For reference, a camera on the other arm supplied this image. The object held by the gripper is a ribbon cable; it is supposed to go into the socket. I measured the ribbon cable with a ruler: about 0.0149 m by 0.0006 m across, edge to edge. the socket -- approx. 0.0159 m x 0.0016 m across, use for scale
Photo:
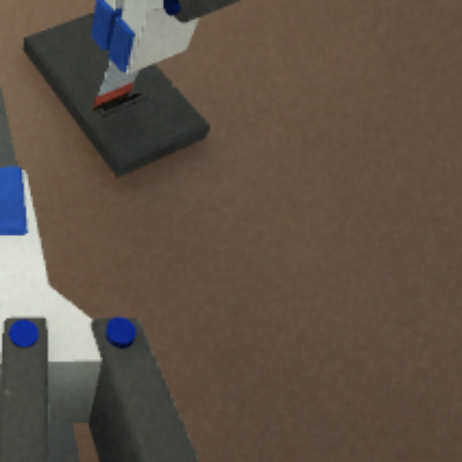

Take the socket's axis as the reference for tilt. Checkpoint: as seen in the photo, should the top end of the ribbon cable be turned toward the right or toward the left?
left

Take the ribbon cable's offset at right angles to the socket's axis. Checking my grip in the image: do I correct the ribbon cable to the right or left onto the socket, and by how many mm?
Right, 4 mm

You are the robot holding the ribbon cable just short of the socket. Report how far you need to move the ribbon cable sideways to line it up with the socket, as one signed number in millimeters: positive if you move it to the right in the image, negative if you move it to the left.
+4 mm

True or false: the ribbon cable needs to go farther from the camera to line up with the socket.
True

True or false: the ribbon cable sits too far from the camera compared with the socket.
False

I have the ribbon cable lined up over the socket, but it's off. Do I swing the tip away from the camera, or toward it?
Toward the camera.

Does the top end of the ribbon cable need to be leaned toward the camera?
No
